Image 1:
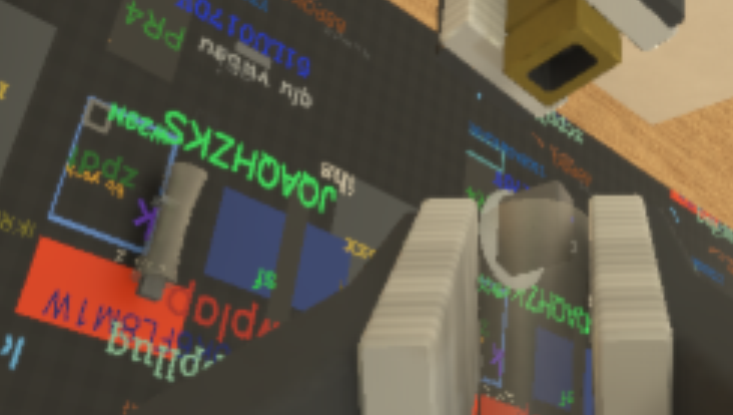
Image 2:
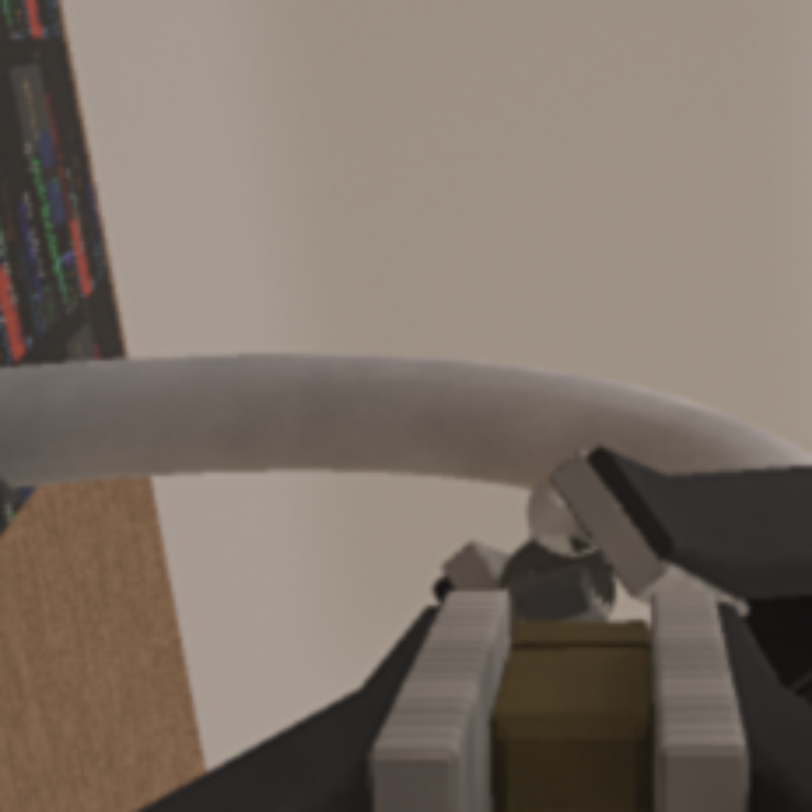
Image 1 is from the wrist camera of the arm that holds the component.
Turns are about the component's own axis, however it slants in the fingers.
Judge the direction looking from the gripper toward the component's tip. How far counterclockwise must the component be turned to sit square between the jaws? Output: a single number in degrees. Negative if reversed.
-23
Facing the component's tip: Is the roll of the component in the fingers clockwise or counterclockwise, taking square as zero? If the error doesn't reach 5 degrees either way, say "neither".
clockwise
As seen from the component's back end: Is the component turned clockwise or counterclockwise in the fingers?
counterclockwise
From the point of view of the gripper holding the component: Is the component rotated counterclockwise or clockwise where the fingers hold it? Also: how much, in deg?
23 degrees counterclockwise
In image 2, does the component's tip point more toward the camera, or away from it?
toward
